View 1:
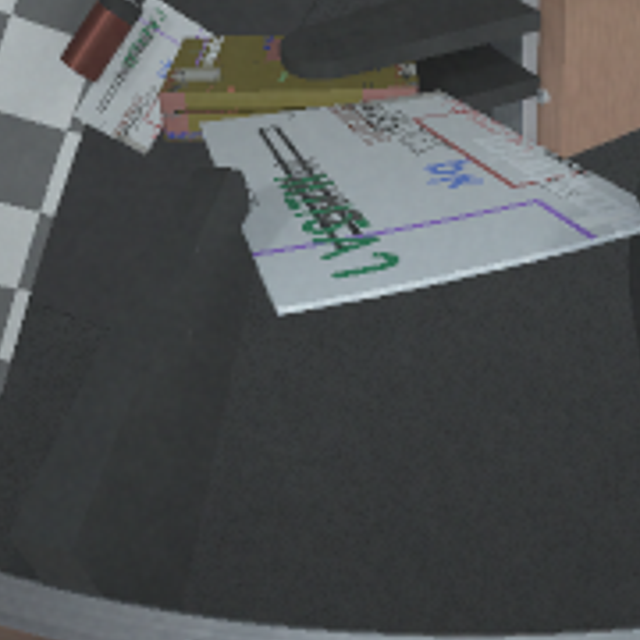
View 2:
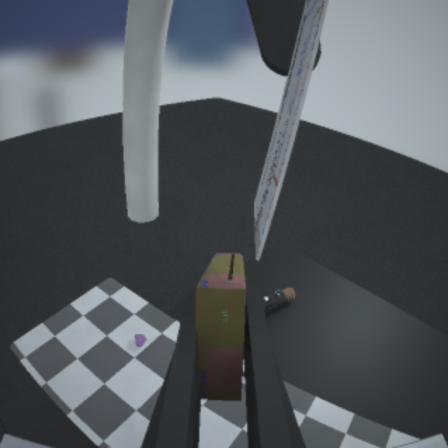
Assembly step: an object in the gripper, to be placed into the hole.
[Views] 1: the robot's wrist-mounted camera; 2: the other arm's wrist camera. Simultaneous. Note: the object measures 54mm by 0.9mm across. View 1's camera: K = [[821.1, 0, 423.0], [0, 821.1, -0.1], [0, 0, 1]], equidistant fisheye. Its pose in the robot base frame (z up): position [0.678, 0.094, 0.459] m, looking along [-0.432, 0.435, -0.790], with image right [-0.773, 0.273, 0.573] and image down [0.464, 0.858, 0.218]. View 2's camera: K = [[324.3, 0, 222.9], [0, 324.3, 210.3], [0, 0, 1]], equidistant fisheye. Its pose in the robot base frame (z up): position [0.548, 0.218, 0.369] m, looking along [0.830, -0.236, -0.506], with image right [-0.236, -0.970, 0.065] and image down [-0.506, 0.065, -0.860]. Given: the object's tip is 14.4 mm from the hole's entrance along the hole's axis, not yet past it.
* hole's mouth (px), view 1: (285, 109)
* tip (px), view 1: (323, 108)
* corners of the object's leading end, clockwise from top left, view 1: (205, 121), (433, 91), (433, 95), (206, 125)
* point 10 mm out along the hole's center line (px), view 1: (282, 130)
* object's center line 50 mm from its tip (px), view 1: (399, 179)
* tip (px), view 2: (255, 225)
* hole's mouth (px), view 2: (231, 264)
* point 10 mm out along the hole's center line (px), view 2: (232, 236)
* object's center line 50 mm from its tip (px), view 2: (297, 71)
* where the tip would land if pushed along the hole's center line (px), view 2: (254, 269)
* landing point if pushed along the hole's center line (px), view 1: (325, 79)

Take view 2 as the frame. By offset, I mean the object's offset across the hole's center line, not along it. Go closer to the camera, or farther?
Farther.

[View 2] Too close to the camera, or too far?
Too close.

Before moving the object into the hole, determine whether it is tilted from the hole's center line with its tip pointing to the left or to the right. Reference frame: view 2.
left

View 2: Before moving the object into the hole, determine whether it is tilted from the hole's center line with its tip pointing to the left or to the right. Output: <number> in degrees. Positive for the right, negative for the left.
-13

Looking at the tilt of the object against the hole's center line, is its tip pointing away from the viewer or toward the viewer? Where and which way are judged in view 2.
away

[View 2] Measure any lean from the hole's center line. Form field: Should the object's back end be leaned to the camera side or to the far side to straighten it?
The back end should be leaned 17° to the far side.

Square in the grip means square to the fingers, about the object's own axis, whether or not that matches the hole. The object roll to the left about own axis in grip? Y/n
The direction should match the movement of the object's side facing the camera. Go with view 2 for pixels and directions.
no

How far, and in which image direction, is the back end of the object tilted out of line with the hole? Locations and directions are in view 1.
14° to the right
